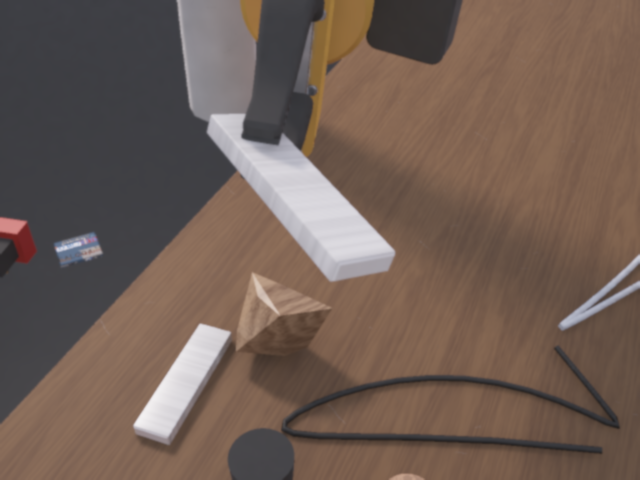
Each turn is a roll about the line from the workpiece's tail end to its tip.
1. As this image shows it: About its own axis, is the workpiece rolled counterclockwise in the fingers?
No
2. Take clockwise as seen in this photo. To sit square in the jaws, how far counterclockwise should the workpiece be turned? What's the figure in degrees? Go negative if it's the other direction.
12
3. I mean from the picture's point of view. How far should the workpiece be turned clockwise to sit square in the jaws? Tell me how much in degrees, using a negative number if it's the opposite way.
-12
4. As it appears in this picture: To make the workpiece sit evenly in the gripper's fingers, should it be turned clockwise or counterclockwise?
Counterclockwise
